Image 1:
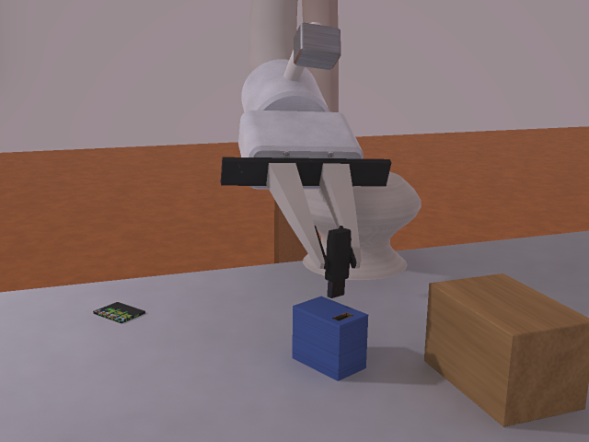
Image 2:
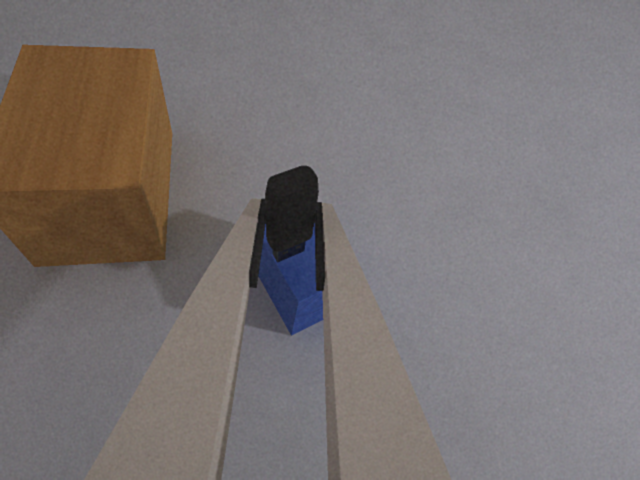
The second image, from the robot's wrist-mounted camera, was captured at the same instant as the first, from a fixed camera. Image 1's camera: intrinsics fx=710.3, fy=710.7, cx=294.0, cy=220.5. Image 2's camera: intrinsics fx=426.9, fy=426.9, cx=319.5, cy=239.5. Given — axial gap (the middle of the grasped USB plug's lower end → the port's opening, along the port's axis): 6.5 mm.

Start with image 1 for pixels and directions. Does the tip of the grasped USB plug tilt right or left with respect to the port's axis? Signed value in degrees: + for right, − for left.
-2
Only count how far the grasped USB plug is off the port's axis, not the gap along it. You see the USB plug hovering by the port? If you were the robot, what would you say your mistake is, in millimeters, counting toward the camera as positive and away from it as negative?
-18.9 mm
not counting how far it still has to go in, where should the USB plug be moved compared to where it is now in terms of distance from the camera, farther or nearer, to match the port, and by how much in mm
nearer, 18.9 mm
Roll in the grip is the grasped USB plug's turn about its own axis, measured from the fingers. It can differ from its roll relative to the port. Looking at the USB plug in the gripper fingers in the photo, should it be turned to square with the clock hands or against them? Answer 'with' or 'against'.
with
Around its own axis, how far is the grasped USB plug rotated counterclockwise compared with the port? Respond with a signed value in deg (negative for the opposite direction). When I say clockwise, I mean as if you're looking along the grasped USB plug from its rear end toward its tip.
-1
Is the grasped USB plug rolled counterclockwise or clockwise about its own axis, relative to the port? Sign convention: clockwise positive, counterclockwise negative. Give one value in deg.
1
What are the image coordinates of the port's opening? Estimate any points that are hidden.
[342, 316]
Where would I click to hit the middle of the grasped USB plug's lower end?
[335, 295]
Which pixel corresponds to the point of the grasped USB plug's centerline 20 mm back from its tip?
[337, 266]
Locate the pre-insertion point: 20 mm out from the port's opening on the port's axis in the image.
[343, 287]
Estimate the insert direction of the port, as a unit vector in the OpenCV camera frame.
[-0.01, 0.96, 0.27]
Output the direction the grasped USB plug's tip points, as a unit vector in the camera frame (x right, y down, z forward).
[-0.04, 0.97, 0.24]
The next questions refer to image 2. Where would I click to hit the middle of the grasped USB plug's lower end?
[288, 252]
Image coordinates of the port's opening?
[291, 221]
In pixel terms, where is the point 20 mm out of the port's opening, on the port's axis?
[294, 192]
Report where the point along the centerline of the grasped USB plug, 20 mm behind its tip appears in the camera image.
[290, 224]
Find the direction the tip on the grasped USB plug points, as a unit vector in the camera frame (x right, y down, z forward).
[-0.09, 0.52, 0.85]
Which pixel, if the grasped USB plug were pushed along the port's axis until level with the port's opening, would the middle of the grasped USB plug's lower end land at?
[287, 260]
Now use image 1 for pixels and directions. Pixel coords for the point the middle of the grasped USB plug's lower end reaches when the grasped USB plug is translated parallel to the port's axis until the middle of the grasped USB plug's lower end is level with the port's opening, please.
[335, 305]
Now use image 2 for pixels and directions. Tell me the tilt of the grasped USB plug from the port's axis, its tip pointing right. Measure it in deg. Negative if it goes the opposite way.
2
